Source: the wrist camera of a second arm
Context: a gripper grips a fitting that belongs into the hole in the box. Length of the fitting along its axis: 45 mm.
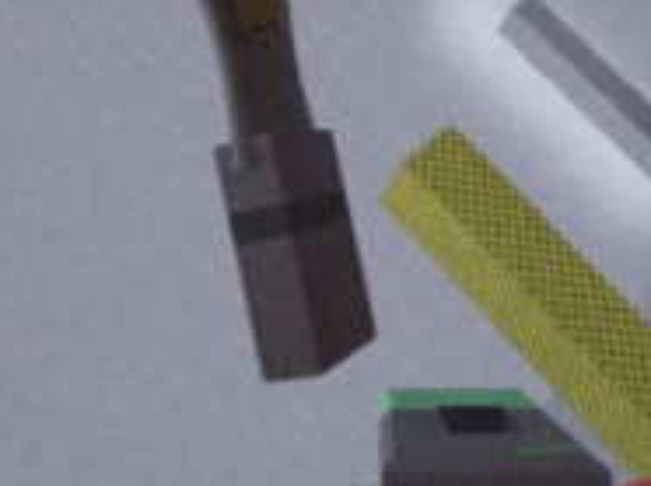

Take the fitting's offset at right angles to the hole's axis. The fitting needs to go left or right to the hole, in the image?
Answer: Right

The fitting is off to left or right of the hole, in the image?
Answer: Left

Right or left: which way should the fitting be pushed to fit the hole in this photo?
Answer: It should be pushed to the right.

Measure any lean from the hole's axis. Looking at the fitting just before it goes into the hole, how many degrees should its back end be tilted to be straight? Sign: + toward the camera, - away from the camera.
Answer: -6°

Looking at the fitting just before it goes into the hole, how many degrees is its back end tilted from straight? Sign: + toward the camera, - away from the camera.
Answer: +6°

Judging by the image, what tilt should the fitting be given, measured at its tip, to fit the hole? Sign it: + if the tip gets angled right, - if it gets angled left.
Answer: -13°

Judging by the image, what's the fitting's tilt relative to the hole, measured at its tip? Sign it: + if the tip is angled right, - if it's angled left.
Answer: 13°

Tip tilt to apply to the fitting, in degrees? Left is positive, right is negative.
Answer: +13°
